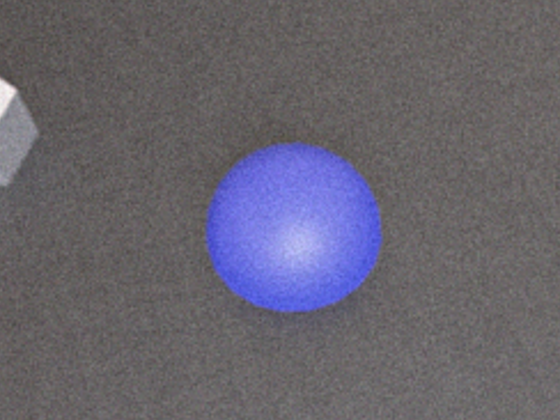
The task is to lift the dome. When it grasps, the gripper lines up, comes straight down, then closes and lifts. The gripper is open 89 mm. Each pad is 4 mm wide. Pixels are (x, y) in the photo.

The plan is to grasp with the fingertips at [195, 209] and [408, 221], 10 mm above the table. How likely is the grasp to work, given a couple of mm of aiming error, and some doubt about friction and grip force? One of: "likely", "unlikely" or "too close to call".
likely
